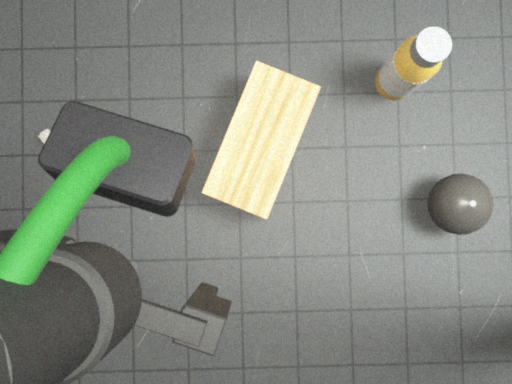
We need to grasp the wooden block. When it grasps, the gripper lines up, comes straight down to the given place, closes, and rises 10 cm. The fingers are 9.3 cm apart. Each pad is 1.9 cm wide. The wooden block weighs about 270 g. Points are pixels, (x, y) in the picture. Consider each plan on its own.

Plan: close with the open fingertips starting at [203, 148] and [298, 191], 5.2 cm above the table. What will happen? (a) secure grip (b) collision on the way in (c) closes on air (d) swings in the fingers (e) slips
a

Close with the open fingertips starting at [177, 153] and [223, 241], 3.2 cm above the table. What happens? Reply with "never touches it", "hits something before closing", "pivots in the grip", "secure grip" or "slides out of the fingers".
slides out of the fingers

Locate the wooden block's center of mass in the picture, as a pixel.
[261, 143]

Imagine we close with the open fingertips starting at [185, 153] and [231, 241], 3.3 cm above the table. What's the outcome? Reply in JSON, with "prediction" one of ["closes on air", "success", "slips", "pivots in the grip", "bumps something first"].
{"prediction": "slips"}

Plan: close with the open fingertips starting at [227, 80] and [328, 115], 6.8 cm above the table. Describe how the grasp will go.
The fingers miss it, and close on air.

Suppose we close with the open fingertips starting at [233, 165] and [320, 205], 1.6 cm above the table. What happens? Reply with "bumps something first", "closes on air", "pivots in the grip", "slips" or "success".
bumps something first

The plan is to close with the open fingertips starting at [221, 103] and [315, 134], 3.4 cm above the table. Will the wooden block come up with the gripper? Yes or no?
Yes

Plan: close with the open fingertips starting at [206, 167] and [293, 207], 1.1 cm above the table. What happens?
It's held firmly, and lifts cleanly.

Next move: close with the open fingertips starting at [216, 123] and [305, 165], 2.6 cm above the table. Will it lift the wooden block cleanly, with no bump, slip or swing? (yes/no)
yes

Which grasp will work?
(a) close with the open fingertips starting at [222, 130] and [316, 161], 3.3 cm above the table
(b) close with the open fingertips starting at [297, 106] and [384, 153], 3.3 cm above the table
(a)

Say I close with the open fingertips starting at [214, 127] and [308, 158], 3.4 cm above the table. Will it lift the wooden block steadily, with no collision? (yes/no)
yes
